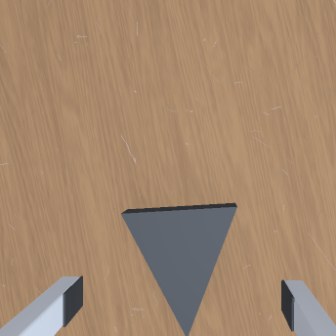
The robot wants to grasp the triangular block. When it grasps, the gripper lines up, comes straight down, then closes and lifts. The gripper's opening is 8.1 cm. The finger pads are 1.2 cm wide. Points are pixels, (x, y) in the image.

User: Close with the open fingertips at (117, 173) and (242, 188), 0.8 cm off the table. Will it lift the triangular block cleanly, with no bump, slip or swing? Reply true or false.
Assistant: false
